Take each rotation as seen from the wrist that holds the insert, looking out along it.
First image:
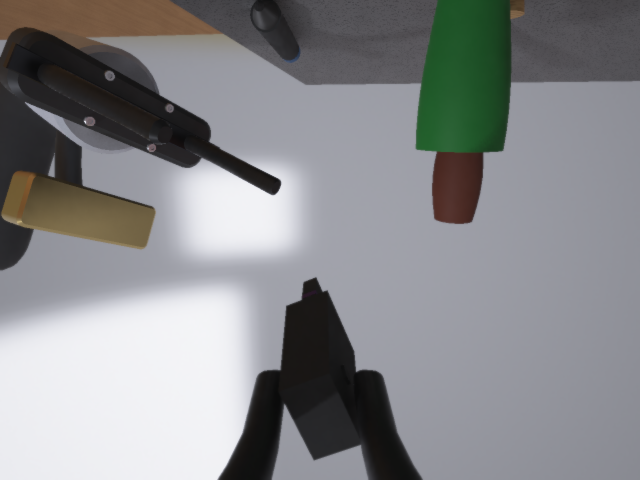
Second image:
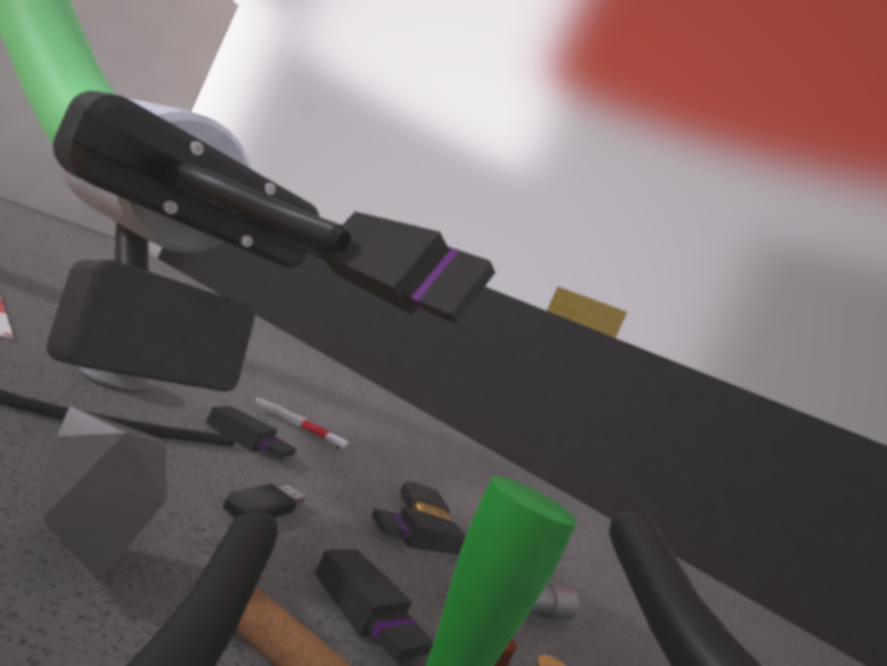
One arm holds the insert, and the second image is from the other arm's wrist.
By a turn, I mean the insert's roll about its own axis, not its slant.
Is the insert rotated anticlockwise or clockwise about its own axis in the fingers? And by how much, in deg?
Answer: 22° anticlockwise
